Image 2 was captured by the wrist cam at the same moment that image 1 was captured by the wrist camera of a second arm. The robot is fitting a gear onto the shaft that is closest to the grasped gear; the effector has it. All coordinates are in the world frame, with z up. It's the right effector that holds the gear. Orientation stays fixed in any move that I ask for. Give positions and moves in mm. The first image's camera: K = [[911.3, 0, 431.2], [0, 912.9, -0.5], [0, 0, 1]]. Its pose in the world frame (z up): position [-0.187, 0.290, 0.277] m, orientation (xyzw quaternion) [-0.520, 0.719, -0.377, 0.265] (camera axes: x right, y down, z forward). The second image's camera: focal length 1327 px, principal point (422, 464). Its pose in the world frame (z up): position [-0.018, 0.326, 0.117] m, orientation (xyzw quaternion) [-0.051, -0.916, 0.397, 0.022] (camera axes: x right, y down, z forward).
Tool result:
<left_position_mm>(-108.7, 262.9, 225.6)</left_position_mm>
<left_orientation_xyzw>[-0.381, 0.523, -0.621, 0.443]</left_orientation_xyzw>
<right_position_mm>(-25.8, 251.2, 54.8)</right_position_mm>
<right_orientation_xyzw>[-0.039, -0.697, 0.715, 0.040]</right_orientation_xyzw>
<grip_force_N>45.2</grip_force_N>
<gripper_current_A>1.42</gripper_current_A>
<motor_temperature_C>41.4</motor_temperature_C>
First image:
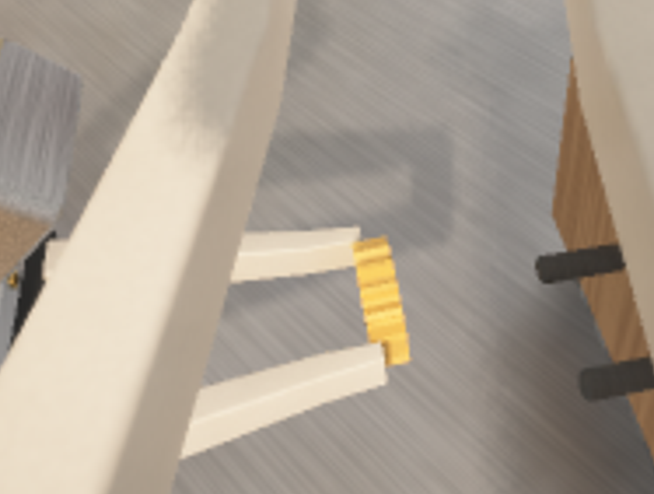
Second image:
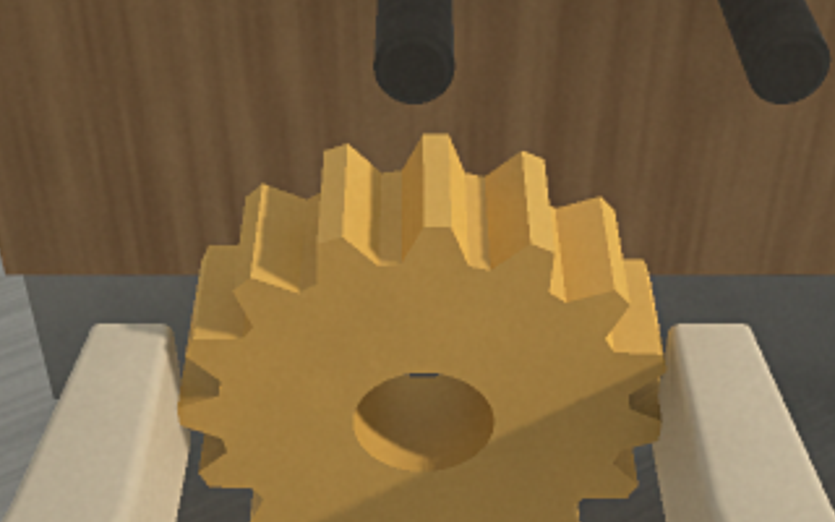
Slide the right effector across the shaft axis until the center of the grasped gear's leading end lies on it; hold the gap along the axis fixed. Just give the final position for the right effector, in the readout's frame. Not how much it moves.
(-24.9, 251.1, 54.6)
